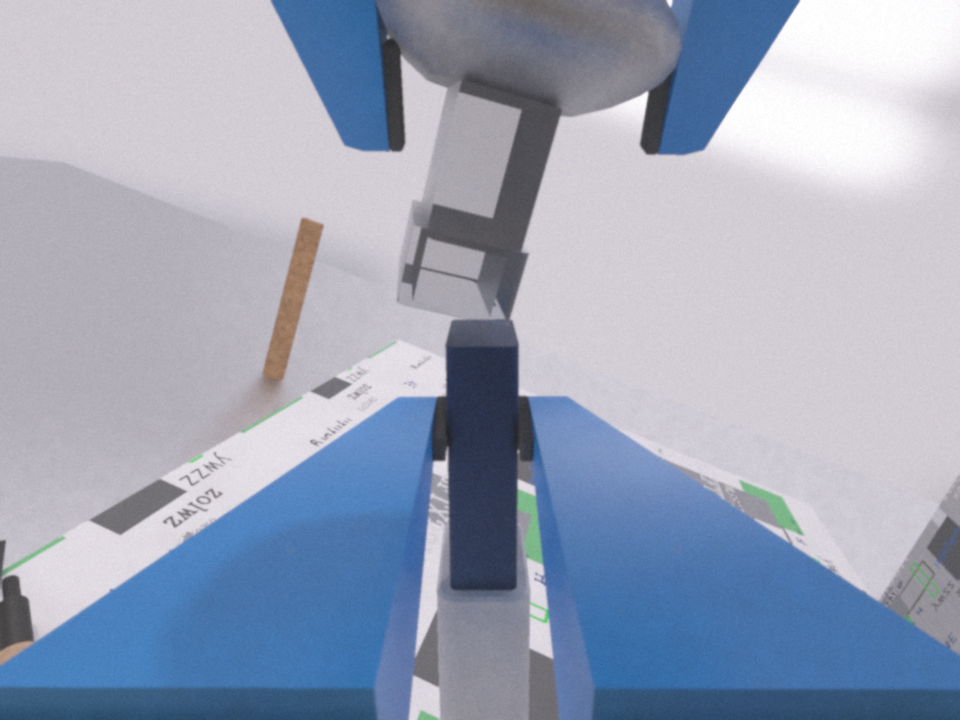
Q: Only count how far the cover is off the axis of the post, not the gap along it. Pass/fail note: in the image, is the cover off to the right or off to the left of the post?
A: Off to the left

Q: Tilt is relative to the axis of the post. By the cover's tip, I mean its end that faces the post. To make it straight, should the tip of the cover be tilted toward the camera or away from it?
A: The tip should be tilted 6.4° toward the camera.

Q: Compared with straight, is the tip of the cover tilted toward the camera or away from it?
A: The tip is tilted 6.4° away from the camera.

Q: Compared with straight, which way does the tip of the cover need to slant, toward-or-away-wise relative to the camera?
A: Toward the camera

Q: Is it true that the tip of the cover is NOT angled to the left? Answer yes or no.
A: no
